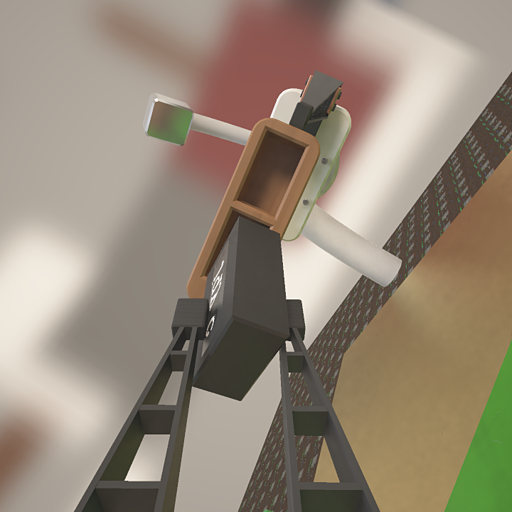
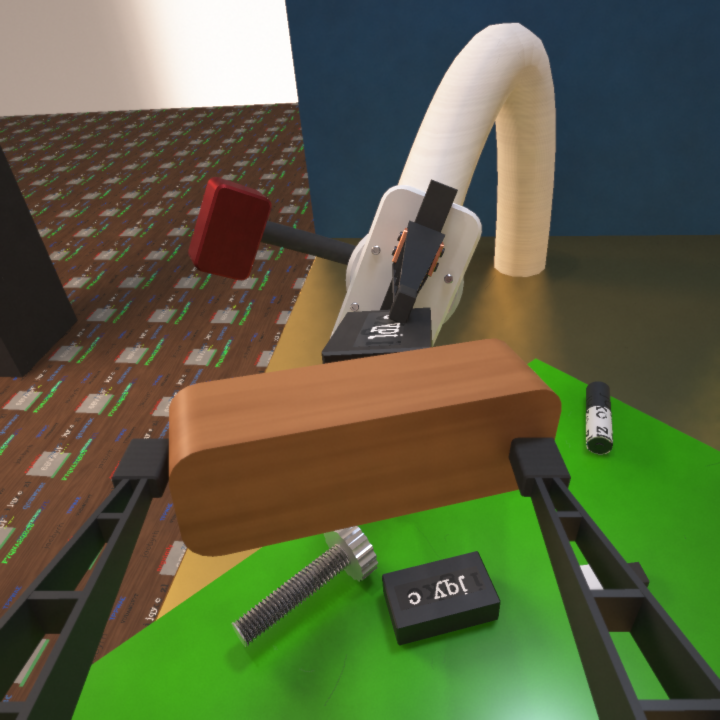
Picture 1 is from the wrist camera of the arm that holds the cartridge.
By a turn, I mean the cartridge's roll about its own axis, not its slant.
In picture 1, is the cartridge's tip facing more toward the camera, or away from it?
Away
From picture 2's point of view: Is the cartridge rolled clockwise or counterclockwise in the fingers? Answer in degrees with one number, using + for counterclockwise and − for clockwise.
25
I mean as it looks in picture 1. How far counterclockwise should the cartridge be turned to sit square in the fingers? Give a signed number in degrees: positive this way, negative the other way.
25
